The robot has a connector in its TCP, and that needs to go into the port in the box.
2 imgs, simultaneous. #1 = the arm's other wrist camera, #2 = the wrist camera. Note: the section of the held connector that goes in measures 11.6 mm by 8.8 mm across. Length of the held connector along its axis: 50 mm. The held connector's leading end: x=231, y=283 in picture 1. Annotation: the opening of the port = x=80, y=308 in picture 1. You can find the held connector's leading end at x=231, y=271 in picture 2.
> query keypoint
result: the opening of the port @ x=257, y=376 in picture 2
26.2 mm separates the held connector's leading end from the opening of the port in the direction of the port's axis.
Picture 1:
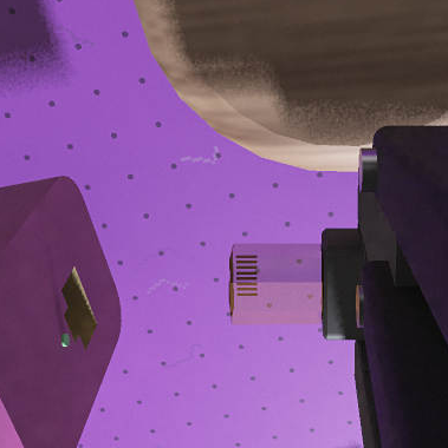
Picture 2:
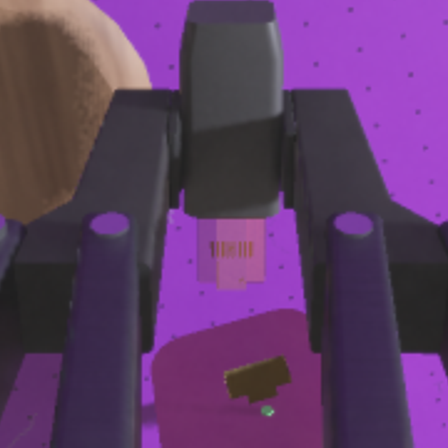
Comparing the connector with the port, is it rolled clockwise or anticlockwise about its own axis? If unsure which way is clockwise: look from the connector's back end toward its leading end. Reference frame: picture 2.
clockwise

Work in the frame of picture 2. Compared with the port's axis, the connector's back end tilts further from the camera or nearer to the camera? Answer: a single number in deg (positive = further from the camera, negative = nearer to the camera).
+1

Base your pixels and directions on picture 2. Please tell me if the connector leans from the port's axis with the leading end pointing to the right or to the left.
left
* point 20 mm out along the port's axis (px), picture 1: x=194, y=288
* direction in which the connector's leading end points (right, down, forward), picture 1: [-1.00, 0.00, -0.01]
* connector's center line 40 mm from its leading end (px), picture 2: x=231, y=68
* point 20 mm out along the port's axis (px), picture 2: x=237, y=297
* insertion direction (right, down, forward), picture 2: [0.20, 0.88, 0.43]
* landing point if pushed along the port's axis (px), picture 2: x=258, y=376
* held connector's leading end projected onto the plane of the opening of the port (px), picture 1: x=80, y=309
